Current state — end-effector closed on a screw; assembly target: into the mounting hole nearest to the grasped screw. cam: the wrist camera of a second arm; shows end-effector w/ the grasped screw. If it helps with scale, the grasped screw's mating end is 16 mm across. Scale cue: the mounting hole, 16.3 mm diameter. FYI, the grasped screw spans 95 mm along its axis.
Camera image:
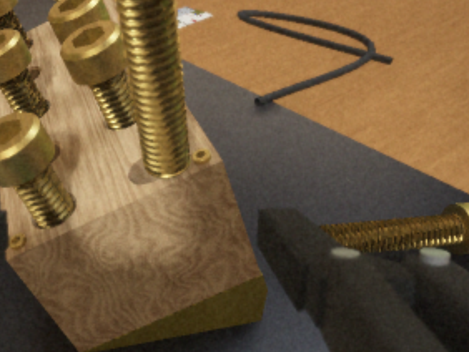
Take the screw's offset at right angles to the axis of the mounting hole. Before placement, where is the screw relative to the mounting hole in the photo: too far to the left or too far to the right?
It's too far to the right.

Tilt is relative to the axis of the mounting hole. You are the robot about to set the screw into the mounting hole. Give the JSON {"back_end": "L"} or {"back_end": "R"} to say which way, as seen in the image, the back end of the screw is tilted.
{"back_end": "R"}

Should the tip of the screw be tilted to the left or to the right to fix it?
The tip should be tilted to the right.

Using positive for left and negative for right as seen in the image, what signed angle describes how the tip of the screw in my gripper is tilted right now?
11°

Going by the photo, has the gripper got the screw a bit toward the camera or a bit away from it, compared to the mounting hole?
A bit toward the camera, 15 mm.

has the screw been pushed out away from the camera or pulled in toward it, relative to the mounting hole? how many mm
pulled in toward the camera, 15 mm

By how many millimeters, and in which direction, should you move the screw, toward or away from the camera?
15 mm away from the camera

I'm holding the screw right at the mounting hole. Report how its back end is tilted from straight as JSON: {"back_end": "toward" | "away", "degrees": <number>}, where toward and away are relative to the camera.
{"back_end": "toward", "degrees": 6}
